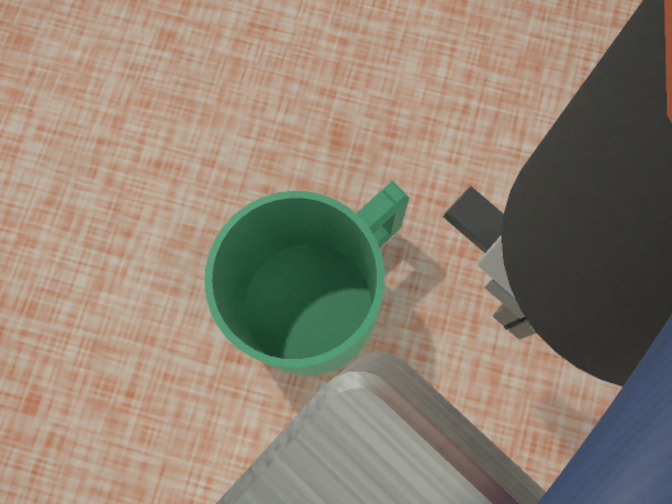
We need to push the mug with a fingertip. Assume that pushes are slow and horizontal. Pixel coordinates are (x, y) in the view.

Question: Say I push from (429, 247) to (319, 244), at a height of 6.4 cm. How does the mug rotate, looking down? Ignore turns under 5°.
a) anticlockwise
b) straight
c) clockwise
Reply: a
